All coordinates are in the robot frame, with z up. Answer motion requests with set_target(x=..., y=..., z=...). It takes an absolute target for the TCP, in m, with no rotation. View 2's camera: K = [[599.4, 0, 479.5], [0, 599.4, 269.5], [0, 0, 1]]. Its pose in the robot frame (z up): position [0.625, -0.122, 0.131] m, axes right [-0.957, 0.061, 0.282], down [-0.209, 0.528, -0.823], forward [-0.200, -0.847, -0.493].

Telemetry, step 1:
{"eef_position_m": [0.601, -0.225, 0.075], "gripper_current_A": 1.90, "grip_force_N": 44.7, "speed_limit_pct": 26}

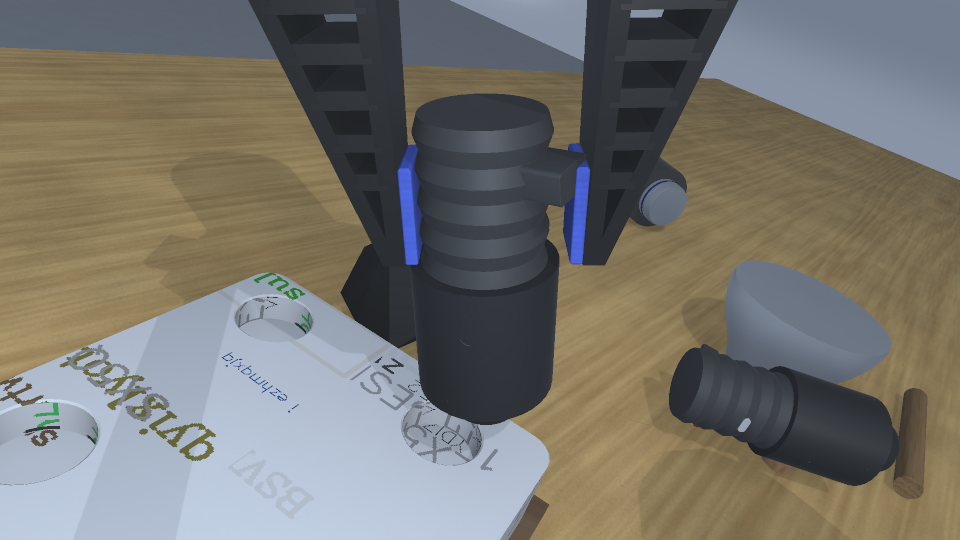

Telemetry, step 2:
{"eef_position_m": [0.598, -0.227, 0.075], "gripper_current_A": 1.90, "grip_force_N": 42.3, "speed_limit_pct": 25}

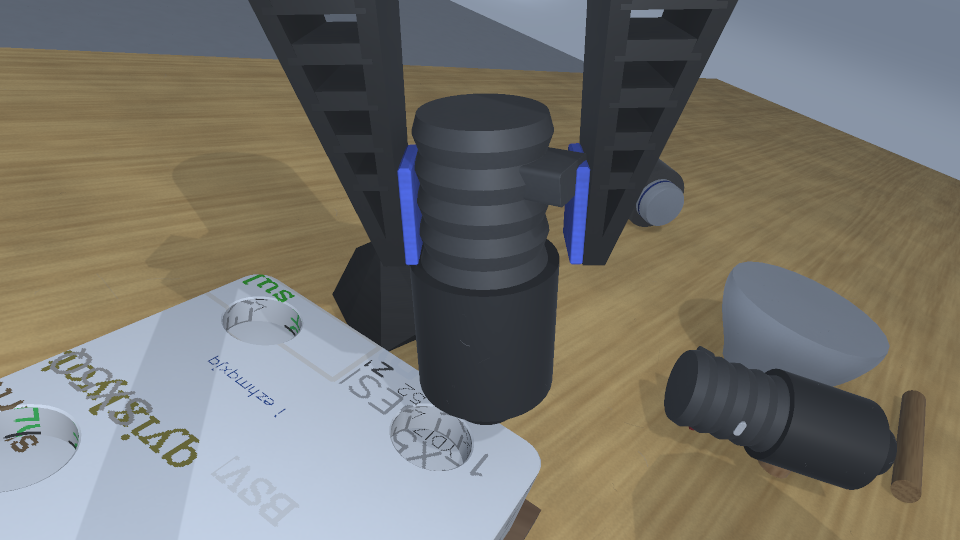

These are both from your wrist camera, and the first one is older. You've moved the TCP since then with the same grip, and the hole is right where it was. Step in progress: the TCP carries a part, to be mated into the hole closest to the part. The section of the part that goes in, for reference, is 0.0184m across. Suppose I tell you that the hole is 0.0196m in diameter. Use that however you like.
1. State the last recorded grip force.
42.3 N

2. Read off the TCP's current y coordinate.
-0.227

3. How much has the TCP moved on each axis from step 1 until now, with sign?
[-0.003, -0.002, 0.000]

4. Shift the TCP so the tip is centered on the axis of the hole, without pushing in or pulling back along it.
set_target(x=0.609, y=-0.221, z=0.075)
